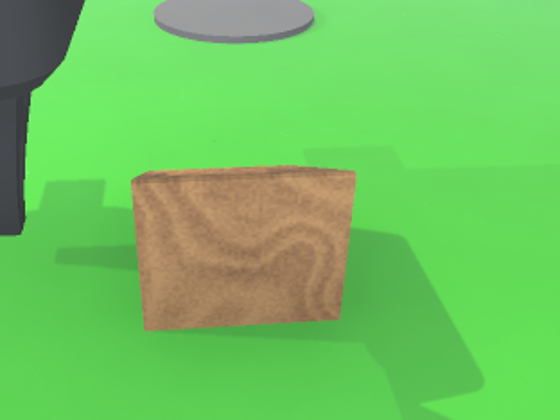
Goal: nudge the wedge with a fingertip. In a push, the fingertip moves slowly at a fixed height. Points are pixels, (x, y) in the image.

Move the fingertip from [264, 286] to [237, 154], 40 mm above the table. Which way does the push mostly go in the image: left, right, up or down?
up

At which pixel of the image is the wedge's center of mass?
[233, 218]

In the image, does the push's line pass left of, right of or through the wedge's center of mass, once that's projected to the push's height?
Through it

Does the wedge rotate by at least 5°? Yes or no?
No
